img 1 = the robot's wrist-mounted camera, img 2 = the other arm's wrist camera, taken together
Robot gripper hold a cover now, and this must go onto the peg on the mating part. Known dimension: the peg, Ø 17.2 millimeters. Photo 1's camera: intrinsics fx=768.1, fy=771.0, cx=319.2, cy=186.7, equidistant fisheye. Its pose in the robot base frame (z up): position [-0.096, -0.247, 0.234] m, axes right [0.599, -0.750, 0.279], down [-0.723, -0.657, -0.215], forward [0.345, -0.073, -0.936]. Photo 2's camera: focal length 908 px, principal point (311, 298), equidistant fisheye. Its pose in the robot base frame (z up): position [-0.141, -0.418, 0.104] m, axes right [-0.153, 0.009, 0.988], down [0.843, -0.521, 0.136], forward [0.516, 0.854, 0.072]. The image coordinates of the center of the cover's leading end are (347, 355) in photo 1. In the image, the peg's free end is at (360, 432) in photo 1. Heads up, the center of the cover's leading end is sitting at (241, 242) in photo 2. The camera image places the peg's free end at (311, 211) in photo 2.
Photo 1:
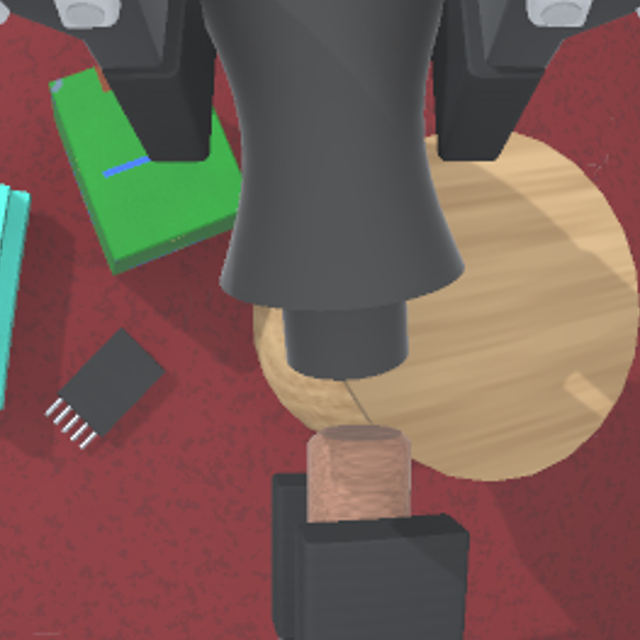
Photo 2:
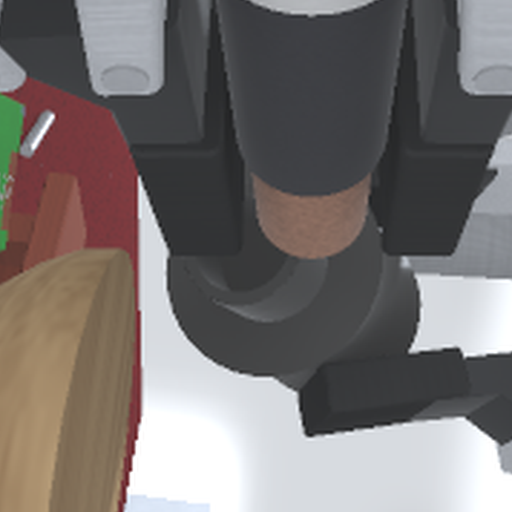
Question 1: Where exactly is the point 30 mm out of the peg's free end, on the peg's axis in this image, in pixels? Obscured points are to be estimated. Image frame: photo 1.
(362, 252)
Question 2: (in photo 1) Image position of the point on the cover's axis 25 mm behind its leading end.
(338, 220)
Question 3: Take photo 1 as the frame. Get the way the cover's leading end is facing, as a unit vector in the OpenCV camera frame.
[0.07, 0.98, 0.17]
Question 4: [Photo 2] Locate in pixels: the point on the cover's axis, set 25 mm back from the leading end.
(284, 273)
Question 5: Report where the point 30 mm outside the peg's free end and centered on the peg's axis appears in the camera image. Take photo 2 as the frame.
(311, 277)
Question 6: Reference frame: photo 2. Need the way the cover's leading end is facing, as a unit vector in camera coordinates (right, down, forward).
[-0.26, -0.19, -0.95]
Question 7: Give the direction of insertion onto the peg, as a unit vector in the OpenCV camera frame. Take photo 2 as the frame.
[0.00, -0.33, -0.95]
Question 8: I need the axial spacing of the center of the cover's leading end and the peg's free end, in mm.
11.7
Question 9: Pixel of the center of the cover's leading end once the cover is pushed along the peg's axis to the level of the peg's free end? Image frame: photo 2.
(236, 213)
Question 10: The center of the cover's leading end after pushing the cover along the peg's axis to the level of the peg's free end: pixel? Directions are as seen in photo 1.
(346, 419)
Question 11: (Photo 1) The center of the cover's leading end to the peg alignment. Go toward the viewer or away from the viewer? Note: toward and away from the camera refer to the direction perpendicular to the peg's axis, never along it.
Toward
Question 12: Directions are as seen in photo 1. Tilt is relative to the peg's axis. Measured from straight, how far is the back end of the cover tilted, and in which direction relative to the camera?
17°, toward the camera
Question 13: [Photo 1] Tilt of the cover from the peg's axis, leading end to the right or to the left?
Right
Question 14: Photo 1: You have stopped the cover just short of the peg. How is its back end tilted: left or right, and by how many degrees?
Left, 4°
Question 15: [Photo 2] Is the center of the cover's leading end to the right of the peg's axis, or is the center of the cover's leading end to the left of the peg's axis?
Left
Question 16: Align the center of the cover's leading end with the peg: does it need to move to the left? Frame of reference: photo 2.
No
